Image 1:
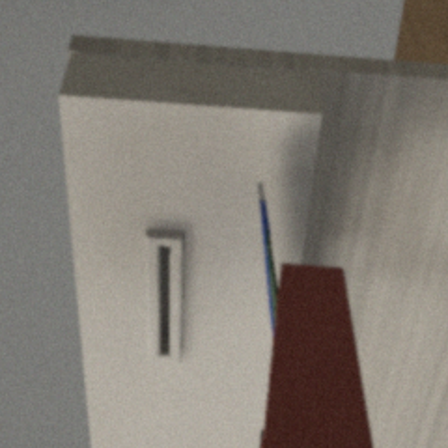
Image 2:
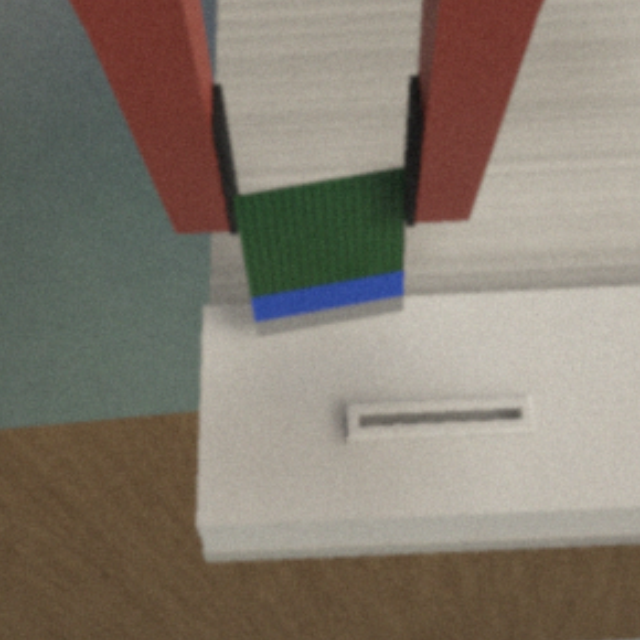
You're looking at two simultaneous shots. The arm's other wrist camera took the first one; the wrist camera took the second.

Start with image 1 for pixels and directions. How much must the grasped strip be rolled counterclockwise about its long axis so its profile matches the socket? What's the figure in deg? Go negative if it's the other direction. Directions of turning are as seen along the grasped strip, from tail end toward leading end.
-8
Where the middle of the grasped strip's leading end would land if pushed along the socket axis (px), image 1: (265, 235)
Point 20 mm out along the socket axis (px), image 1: (153, 404)
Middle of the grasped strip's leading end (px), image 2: (330, 321)
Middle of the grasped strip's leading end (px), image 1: (265, 246)
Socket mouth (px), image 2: (439, 415)
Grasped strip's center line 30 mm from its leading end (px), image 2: (320, 192)
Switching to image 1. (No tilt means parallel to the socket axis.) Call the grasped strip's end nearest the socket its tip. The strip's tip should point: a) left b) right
b
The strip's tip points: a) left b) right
a
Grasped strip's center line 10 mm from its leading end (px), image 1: (272, 293)
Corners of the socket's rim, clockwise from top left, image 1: (158, 246), (170, 247), (169, 355), (159, 354)
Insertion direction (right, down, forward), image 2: [0.04, 0.60, 0.80]
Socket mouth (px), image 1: (164, 304)
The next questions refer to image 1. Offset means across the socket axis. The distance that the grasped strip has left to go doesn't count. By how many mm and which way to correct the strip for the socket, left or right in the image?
14 mm left
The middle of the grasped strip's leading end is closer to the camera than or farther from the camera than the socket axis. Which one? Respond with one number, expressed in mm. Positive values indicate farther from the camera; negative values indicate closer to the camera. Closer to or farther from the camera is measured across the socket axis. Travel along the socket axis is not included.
-15
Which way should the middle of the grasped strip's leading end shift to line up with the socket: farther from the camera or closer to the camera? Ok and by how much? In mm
Farther, 15 mm
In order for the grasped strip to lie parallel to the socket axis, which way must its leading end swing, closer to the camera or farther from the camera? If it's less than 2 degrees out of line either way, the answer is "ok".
ok
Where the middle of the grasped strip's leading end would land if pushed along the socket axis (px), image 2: (331, 329)
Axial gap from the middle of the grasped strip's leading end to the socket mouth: 2 mm
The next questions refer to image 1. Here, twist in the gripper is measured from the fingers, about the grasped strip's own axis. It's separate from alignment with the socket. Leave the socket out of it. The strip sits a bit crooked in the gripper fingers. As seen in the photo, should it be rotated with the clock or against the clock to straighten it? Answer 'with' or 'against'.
with
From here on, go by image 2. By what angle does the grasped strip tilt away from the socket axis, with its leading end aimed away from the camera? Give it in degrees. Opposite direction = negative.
-5
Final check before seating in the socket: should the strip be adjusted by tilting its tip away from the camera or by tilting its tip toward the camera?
It should be adjusted by tilting its tip 5° away from the camera.
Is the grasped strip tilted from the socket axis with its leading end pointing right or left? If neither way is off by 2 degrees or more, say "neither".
neither
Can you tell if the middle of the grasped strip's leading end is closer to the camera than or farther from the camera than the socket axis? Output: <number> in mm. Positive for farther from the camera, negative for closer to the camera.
13
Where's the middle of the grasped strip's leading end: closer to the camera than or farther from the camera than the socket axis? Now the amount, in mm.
Farther, 13 mm
